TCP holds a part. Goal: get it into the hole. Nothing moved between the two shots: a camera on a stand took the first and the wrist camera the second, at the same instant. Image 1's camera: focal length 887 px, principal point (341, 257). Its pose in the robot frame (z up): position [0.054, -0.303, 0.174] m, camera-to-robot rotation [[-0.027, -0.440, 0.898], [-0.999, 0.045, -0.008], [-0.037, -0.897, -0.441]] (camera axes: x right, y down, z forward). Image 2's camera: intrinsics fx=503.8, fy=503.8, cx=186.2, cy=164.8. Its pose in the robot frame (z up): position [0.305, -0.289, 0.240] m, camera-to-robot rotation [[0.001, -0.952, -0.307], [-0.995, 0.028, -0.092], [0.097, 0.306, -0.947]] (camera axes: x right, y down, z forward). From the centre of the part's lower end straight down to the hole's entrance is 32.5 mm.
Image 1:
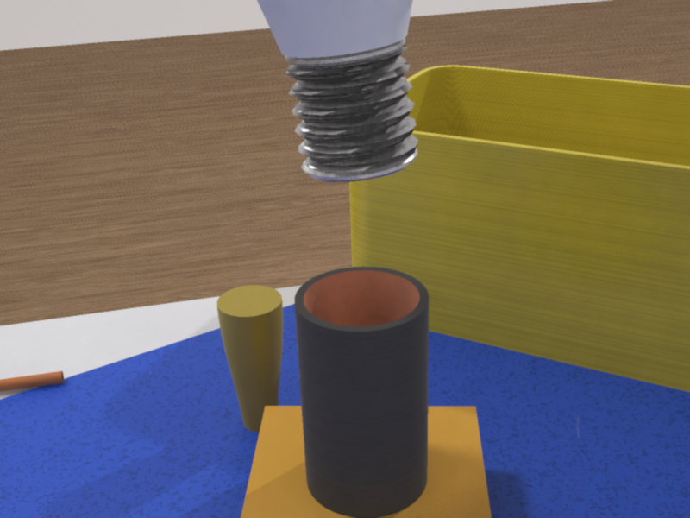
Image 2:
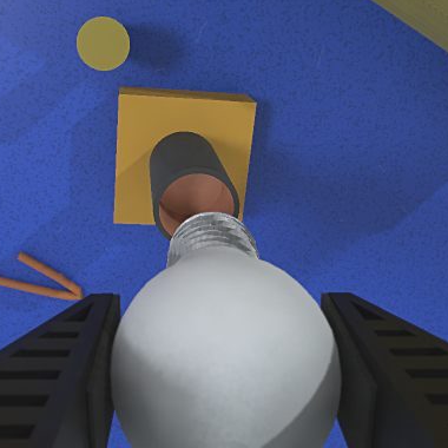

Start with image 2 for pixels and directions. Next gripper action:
Tilt the part's tail end 5 degrees right and 5 degrees away from the camera, pivoting on its leading end. Shift the part 0.9 mm left. Then push it straight in.
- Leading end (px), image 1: (360, 163)
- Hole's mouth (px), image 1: (361, 296)
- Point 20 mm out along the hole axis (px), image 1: (359, 217)
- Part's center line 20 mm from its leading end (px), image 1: (348, 72)
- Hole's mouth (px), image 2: (196, 209)
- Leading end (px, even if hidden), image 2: (211, 250)
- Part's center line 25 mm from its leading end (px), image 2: (216, 292)
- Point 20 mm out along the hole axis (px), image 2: (203, 233)
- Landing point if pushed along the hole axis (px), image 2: (198, 207)
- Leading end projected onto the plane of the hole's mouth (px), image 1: (364, 295)
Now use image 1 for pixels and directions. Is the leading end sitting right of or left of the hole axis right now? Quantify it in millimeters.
0.7 mm right
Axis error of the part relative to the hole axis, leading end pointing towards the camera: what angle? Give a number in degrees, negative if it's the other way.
3
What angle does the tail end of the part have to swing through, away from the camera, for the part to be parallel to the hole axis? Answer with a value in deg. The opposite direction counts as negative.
-3
